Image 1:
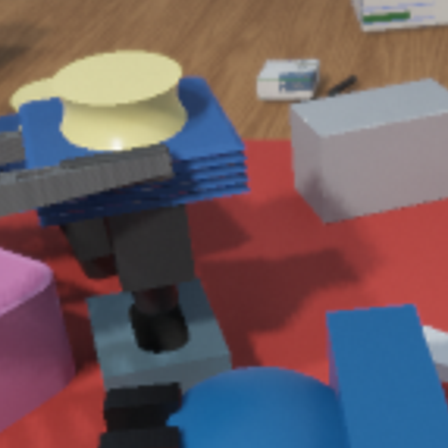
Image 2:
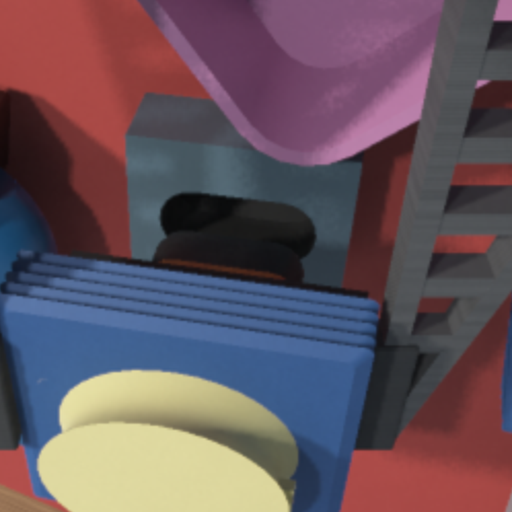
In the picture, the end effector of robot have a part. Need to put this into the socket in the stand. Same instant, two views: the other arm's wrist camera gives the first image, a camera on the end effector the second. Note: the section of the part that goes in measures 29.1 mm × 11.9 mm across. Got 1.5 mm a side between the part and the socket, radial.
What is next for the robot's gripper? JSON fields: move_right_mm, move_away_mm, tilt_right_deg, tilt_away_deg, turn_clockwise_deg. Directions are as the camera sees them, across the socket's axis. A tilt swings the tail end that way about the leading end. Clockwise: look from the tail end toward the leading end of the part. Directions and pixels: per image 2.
{"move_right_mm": -0.6, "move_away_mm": 0.1, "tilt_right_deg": 0, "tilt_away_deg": 0, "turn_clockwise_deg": 0}
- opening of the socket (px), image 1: (158, 323)
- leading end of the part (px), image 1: (152, 289)
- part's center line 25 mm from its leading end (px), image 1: (137, 203)
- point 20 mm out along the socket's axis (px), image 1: (147, 258)
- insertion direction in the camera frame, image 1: [0.07, 0.78, 0.63]
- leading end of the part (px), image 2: (230, 260)
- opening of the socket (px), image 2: (236, 228)
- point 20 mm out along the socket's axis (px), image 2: (217, 292)
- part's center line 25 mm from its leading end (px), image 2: (203, 348)
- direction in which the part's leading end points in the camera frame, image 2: [0.22, -0.72, 0.66]
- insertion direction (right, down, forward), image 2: [0.22, -0.72, 0.66]
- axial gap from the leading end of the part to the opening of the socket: 10.4 mm
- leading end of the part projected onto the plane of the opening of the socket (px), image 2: (239, 228)
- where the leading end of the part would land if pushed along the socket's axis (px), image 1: (158, 322)

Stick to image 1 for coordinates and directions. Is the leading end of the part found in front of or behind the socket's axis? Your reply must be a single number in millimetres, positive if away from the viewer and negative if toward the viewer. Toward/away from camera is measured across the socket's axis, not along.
0.6

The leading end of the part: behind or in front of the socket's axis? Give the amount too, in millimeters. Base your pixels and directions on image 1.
0.6 mm behind
